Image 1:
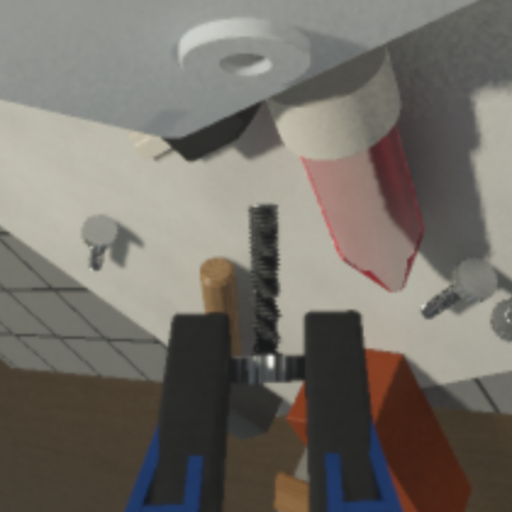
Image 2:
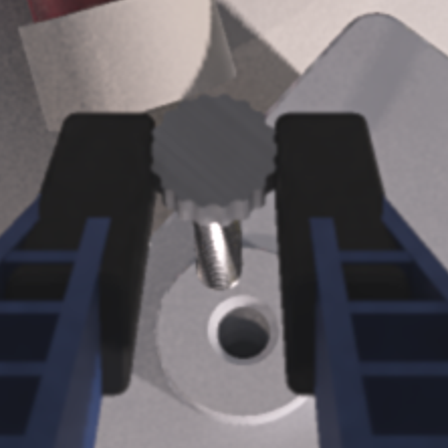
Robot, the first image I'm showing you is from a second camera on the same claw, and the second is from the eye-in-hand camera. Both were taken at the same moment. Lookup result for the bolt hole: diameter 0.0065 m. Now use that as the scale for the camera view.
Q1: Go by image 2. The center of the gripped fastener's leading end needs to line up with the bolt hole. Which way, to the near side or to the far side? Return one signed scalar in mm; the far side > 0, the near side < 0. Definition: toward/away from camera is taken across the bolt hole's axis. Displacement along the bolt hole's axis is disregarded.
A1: 0.3
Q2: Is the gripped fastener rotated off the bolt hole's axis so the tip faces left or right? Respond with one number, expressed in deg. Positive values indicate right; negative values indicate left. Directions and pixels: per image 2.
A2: 1
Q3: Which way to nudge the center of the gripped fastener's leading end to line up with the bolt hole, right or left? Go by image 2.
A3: right
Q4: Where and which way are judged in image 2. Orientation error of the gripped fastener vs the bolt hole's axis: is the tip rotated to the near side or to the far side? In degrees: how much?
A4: 6° to the near side
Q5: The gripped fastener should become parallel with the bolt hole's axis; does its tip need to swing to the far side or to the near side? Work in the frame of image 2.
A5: far side
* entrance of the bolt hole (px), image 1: (245, 64)
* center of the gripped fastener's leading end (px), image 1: (263, 205)
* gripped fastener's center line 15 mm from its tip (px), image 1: (265, 301)
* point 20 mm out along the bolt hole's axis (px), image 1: (246, 184)
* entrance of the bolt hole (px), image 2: (243, 330)
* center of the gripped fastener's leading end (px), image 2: (219, 270)
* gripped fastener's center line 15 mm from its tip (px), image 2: (216, 208)
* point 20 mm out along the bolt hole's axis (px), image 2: (244, 278)
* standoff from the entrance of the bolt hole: 23.6 mm
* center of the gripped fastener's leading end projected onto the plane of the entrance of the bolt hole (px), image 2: (221, 332)
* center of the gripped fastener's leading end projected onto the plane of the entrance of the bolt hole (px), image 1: (261, 63)
